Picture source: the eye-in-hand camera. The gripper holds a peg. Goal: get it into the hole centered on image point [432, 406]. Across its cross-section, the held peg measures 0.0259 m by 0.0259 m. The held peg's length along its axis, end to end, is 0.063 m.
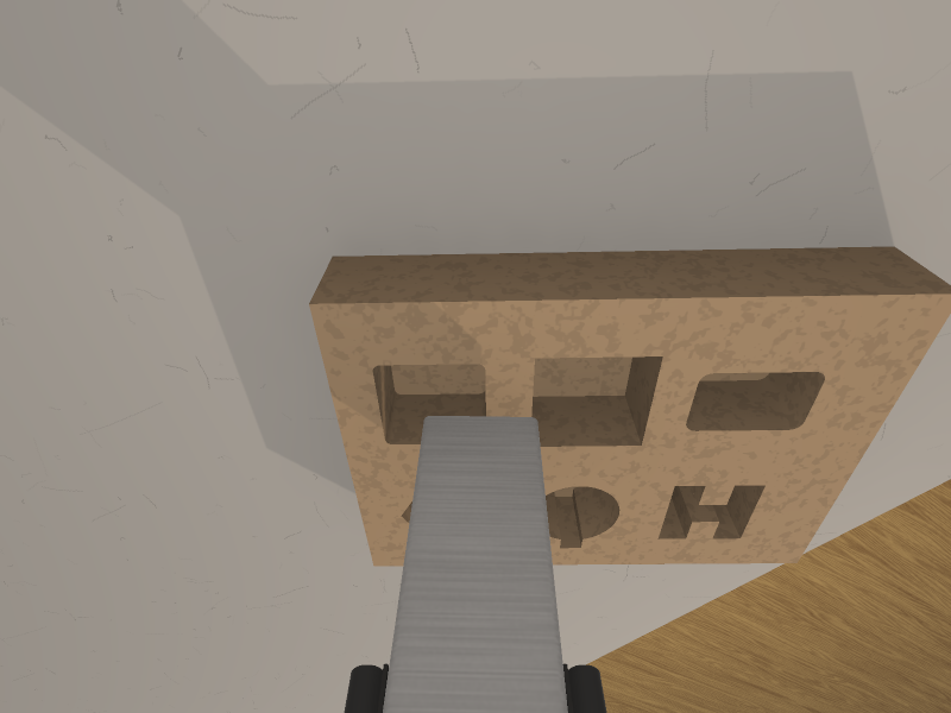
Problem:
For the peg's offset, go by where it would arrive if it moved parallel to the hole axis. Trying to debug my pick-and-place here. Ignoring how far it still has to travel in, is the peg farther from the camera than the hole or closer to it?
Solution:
Farther

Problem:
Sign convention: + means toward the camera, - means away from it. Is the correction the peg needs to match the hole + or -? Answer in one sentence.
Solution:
The correction is +.

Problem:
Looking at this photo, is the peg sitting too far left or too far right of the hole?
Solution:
It's sitting too far right.
